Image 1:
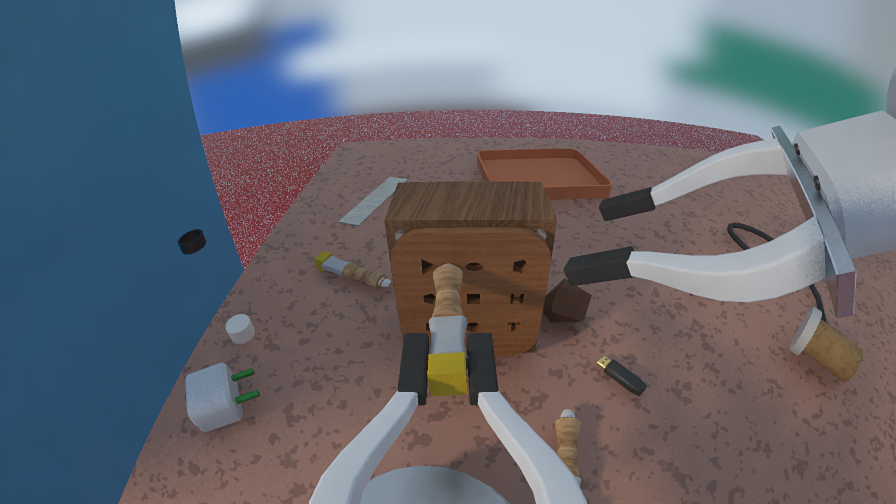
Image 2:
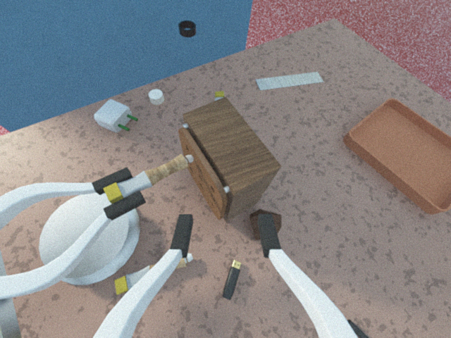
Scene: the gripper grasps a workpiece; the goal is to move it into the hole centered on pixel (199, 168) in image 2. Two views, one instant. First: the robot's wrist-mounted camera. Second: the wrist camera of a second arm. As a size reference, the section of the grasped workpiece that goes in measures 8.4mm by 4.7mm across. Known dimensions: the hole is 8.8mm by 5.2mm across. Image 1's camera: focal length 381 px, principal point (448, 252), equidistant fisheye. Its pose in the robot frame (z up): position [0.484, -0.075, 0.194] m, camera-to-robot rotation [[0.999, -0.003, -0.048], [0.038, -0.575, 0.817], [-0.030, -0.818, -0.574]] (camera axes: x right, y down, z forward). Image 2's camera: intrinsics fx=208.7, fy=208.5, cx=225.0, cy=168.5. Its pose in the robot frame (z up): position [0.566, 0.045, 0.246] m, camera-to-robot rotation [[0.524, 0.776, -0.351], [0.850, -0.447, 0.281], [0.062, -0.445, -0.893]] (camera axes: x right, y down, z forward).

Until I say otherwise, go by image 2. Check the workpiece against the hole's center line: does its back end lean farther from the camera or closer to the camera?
Closer

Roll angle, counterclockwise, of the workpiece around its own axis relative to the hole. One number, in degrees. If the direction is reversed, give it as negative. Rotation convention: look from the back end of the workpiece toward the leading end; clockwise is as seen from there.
3

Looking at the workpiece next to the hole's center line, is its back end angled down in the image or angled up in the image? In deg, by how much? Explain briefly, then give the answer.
Leading end at (192, 157)
50 mm back along its center line: (139, 182)
If it were straight, that would be at (139, 182)
The difference has a component of 0.4 px down in the image
At about 1.2 px/mm, that's 0.4 / 1.2 = 0.3 mm
Its back end leans asin(0.3 / 50) = 0° that way
So: 0°

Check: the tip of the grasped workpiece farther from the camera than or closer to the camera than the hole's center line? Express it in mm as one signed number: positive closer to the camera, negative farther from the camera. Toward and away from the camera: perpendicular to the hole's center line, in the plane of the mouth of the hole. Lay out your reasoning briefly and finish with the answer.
Image 2: leading end at (192, 157), hole at (199, 168)
Image 1: leading end at (447, 266), hole at (474, 266)
Let g be the gap along the axis, d the offset away from image 2's camera, and s the offset downward in image 2
s ≈ -12.0 mm
In image 2 it looks 1.1 mm out along the axis: 0.98 g + 0.18 d + 0.01 s = 1.1
In image 1 it looks -0.7 mm out along the axis: 0.61 g + 0.7 d + 0.38 s = -0.7
Solving: g = 0.3 mm, d = 5.3 mm
So: -5.3

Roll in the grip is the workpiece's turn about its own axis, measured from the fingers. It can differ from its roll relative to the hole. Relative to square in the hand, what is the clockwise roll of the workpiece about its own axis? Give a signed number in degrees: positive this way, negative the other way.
-4

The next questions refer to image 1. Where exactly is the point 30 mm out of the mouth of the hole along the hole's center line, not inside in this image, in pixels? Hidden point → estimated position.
(475, 307)

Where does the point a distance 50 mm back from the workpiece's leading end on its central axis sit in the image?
(447, 335)

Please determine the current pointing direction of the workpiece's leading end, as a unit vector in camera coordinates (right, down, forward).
[0.00, -0.52, 0.85]

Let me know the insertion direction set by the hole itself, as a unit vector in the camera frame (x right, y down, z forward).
[0.04, -0.58, 0.82]

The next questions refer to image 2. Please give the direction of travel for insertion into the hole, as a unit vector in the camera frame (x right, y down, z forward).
[0.85, -0.45, 0.28]

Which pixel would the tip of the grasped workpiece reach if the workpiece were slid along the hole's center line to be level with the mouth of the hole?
(192, 157)

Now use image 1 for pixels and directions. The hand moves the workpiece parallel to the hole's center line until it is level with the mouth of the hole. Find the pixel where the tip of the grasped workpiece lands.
(448, 265)

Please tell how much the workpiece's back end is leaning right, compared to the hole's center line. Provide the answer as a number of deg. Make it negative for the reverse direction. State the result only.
2

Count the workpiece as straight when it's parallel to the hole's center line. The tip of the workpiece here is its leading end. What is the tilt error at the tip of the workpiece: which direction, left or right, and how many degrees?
Left, 2°
